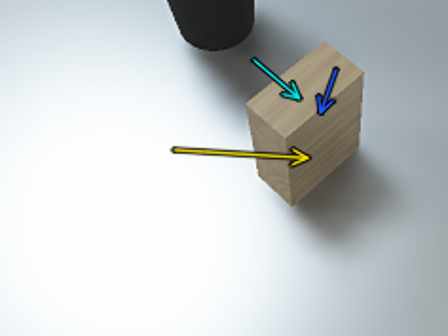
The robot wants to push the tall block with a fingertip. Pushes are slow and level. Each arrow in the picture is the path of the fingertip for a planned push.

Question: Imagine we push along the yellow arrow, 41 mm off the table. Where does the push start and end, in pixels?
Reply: From [174, 149] to [307, 158]

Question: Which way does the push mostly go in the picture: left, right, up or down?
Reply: right

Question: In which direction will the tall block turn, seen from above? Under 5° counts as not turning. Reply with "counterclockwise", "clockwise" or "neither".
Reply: counterclockwise
